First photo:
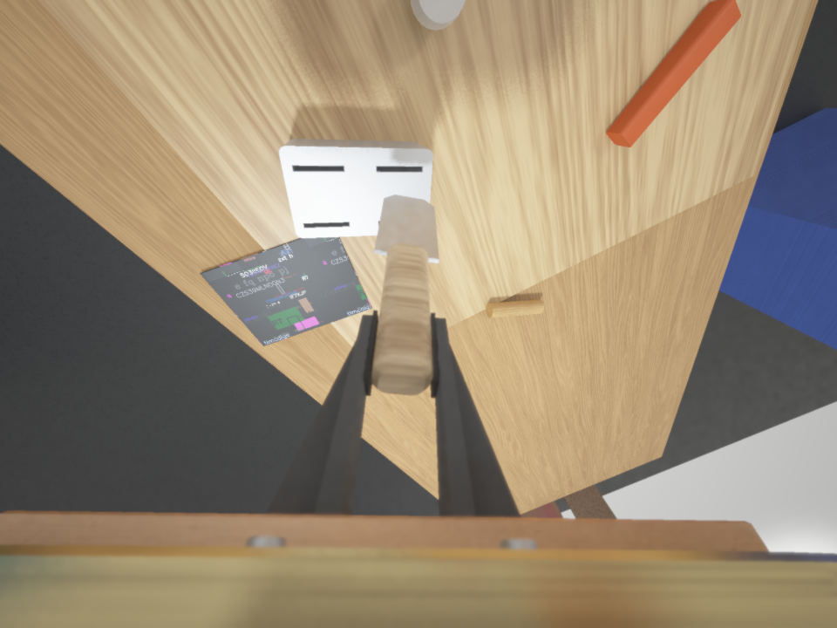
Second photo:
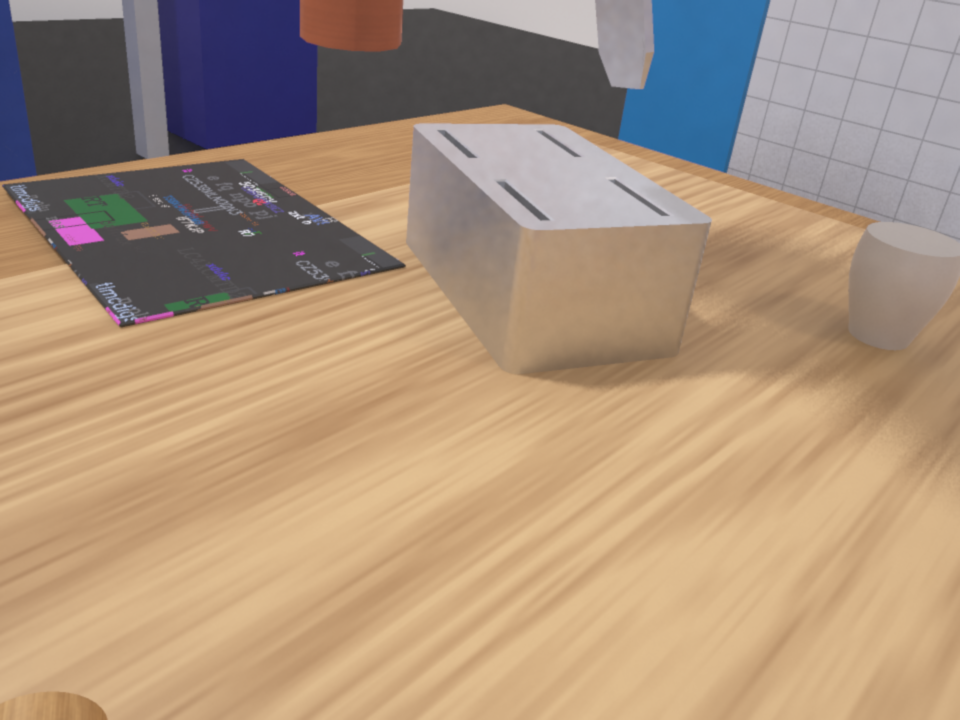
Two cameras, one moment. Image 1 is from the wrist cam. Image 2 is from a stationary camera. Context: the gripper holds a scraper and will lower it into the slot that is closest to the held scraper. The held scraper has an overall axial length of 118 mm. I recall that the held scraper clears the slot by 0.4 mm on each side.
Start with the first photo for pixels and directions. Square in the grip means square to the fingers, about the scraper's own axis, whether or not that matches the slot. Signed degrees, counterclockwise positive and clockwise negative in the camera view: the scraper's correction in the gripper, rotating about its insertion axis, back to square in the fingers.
7°
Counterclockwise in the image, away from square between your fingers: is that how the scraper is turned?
No
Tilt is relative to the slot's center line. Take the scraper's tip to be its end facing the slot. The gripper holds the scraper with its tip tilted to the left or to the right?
The tip is tilted to the right.
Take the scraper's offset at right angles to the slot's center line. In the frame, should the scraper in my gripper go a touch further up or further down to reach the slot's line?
up
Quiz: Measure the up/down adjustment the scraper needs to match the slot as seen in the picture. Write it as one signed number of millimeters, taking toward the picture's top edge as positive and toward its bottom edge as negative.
+9.6 mm
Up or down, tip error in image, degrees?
Up 9°
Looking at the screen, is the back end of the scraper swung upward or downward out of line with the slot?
downward
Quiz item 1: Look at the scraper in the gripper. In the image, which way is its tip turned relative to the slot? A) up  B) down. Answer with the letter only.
A
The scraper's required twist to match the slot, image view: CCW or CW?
CCW
